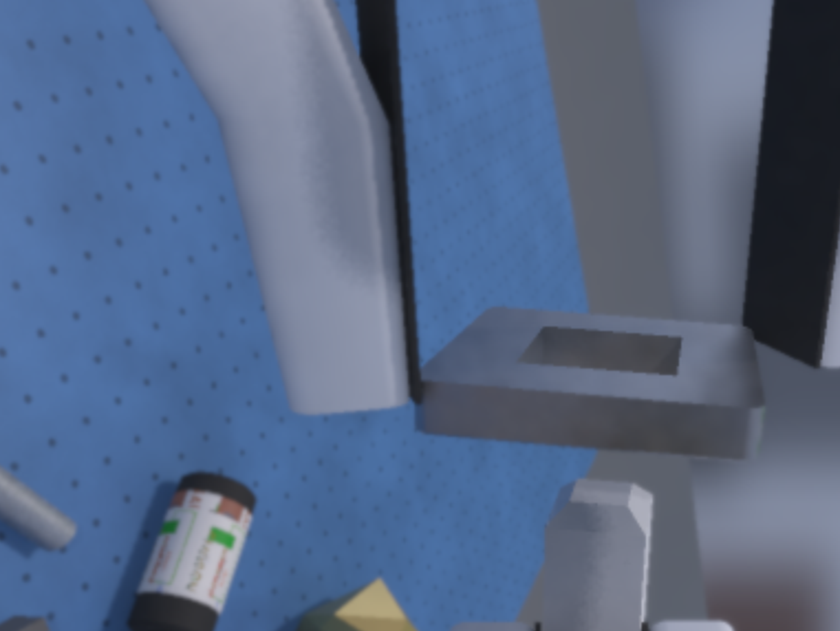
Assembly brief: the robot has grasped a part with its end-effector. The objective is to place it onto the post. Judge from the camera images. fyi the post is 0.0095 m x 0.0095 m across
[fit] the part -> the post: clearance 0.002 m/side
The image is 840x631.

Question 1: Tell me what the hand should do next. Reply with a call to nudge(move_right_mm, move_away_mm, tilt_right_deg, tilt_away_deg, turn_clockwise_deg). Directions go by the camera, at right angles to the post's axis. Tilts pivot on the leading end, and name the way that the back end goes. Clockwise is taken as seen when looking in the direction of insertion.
nudge(0.3, -0.3, -1, 0, 0)
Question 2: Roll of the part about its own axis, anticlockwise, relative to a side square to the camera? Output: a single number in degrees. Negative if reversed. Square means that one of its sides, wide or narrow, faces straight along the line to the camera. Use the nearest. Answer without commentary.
-6
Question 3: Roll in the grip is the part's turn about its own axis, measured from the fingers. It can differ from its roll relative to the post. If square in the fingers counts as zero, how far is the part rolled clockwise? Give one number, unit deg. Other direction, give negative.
29
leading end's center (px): (602, 397)
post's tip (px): (601, 491)
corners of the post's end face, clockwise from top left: (577, 478), (632, 482), (627, 506), (569, 501)
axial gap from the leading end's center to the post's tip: 9 mm
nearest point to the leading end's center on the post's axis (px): (605, 398)
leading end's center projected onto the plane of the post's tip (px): (598, 490)
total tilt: 1°
